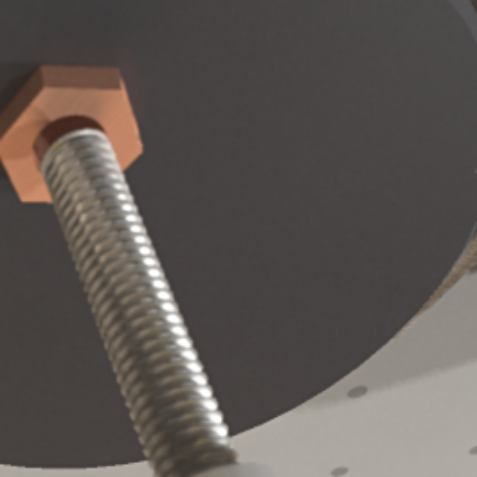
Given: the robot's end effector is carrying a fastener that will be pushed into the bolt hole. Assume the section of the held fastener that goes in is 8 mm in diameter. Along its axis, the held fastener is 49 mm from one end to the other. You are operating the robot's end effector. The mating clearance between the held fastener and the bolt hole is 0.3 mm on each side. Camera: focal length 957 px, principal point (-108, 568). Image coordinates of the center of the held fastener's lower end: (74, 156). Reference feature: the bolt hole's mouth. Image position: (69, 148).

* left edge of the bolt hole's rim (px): (31, 159)
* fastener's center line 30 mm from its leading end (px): (162, 381)
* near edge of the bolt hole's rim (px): (63, 116)
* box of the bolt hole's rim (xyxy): [31, 114, 107, 180]
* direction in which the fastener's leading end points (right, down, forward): [-0.22, -0.90, 0.38]
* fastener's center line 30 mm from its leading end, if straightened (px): (109, 363)
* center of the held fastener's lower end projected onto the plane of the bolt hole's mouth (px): (70, 134)

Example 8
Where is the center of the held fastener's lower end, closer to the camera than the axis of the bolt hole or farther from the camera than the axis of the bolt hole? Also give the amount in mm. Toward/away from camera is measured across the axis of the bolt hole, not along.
closer, 2 mm

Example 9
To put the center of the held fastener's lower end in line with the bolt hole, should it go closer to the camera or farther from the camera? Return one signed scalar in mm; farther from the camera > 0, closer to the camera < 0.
2

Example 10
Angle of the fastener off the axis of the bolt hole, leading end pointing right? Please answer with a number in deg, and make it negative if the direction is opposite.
-9

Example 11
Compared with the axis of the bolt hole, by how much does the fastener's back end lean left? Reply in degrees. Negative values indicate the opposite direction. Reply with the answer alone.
-9

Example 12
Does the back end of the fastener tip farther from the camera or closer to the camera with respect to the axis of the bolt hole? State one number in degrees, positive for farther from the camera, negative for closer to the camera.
10

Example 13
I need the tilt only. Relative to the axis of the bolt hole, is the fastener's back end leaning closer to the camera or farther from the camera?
farther
